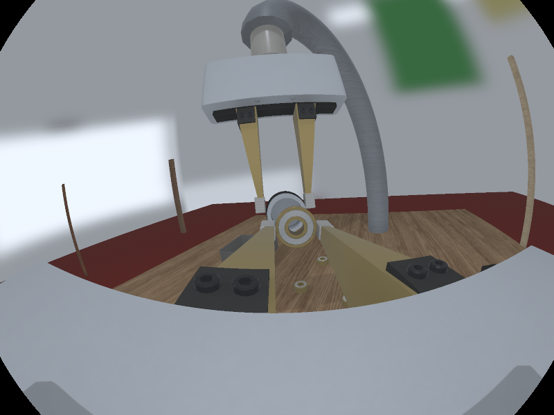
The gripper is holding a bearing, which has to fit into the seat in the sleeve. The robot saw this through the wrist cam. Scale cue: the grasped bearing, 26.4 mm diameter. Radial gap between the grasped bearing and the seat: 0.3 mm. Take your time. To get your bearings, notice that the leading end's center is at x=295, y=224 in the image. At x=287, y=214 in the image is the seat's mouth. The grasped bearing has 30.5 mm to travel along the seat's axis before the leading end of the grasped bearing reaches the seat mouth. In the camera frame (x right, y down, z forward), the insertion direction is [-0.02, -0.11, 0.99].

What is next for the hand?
Tilt the bearing's rear end 4 degrees right and 4 degrees down in the image, pivoting on its leading end. Move the bearing 4 mm left and 2 mm up in the image. Then push it straight in.
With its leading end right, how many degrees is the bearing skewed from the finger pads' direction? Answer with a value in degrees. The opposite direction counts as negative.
4
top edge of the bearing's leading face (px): x=295, y=205
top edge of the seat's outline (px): x=287, y=198
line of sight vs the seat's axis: 10 degrees
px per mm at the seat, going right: 1.2
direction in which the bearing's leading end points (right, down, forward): [0.04, -0.05, 1.00]
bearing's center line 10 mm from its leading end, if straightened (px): x=296, y=228
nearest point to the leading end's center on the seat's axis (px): x=289, y=221
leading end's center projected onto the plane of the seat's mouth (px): x=291, y=216
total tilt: 5 degrees
